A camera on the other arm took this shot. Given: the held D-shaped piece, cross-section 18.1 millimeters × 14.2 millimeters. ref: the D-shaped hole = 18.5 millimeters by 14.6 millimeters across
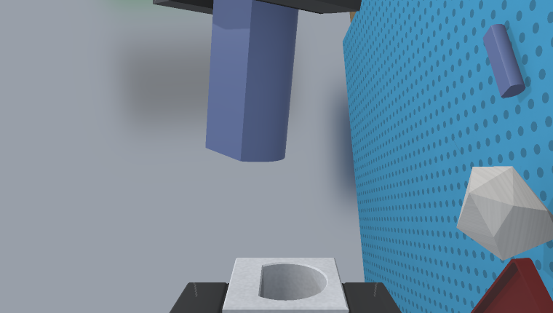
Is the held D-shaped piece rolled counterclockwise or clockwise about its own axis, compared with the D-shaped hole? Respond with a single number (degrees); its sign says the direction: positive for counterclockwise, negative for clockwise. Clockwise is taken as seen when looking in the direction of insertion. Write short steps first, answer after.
Across its tip, its midline runs from (213, 154) to (270, 152)
Matched to the D-shaped hole, that would run from (210, 150) to (275, 156)
So it's rolled about 37° counterclockwise
=> 37
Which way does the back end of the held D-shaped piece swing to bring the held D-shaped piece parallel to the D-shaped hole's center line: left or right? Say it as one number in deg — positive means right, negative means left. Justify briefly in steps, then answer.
Tip at (243, 153)
20 mm back along its center line: (250, 57)
If it were straight, that would be at (241, 57)
The difference has a component of 8.9 px right
At about 4.88 px/mm, that's 8.9 / 4.88 = 1.8 mm
Its back end leans asin(1.8 / 20) = 5° that way, so its tip points left
=> -5
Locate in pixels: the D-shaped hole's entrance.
(285, 279)
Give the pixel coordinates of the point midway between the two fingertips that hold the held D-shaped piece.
(246, 7)
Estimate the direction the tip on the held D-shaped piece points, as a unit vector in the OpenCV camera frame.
[-0.09, 0.97, 0.21]
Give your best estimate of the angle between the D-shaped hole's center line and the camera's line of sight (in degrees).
64°
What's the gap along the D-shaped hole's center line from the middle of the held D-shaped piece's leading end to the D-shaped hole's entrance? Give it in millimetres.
28.4 mm
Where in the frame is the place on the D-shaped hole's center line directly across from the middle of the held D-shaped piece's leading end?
(285, 154)
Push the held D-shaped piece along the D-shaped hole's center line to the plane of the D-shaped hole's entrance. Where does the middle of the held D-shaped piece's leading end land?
(245, 275)
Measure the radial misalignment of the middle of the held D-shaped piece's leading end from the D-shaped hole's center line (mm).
9.3 mm
